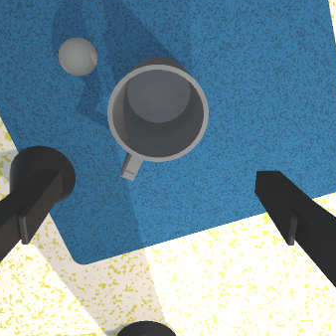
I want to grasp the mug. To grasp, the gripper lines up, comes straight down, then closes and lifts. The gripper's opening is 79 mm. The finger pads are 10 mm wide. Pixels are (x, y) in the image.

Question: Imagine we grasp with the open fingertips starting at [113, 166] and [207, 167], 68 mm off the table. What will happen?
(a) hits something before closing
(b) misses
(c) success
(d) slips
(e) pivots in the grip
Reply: c
